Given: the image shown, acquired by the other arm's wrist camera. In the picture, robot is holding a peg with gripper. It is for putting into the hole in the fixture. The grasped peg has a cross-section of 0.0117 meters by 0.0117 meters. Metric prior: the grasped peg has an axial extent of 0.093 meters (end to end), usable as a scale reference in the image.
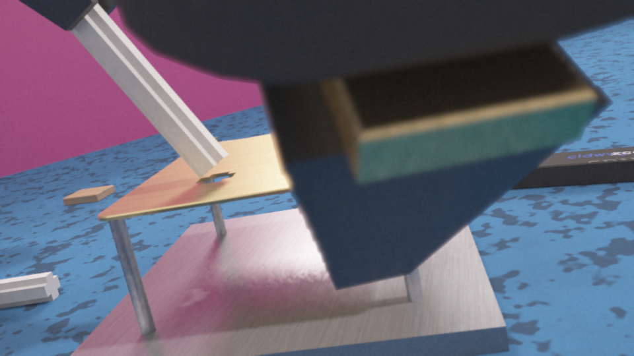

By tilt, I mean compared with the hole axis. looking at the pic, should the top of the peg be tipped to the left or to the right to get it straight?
right
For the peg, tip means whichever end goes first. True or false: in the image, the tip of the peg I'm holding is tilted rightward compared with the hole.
True
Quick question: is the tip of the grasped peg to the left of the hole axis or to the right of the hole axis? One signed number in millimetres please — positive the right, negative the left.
0.3
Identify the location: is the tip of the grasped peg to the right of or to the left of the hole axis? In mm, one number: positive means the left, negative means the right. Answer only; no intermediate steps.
-0.3
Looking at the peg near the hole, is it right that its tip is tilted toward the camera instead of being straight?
Yes
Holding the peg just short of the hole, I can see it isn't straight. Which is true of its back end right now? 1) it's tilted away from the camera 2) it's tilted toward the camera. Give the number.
1
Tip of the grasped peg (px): [214, 166]
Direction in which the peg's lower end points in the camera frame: [0.64, 0.76, 0.11]
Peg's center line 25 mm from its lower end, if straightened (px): [197, 95]
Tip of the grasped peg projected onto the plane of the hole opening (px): [217, 177]
